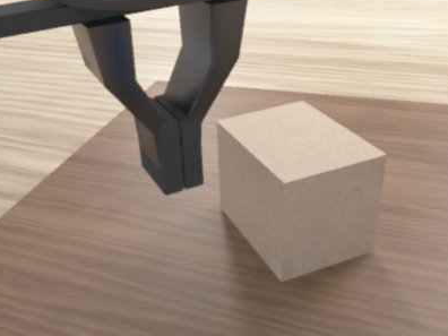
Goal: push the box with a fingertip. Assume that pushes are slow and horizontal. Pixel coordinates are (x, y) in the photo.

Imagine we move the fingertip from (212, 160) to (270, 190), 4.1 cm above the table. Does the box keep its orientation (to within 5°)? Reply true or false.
false
